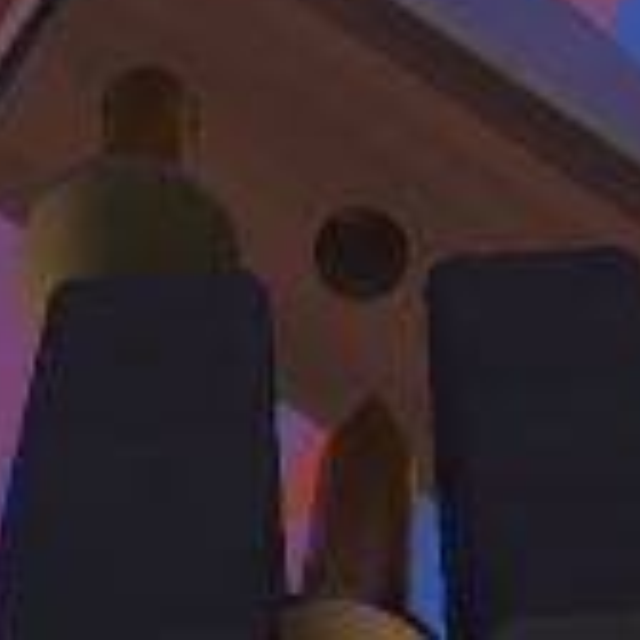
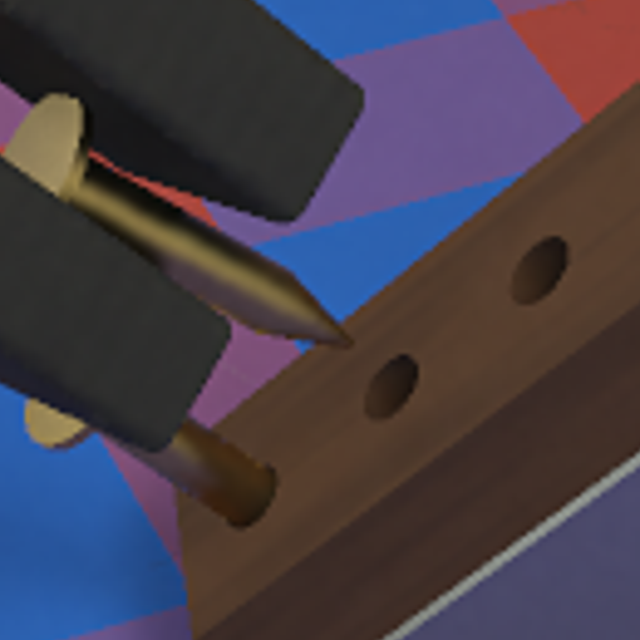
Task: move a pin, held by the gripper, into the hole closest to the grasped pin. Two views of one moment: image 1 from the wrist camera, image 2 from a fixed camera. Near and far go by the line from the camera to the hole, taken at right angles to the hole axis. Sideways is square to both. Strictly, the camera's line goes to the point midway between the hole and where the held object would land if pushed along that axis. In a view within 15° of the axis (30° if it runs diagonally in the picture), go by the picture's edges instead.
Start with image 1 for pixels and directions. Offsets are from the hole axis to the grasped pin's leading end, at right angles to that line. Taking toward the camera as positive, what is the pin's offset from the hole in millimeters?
-4.1 mm
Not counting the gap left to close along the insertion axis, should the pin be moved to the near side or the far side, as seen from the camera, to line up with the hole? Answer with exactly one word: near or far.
near
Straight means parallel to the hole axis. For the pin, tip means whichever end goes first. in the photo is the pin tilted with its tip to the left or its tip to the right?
right
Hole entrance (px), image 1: [361, 254]
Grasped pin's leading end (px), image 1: [375, 400]
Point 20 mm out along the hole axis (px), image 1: [379, 454]
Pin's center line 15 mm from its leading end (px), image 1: [358, 555]
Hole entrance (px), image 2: [390, 388]
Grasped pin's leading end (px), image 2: [350, 344]
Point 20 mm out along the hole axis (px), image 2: [204, 251]
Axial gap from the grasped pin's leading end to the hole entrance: 7.9 mm
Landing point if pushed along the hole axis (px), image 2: [421, 397]
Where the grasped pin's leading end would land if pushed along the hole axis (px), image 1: [368, 324]
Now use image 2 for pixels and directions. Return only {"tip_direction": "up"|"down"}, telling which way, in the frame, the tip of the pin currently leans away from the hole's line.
{"tip_direction": "up"}
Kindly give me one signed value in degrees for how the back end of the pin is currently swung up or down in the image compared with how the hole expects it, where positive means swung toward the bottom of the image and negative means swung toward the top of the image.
+6°
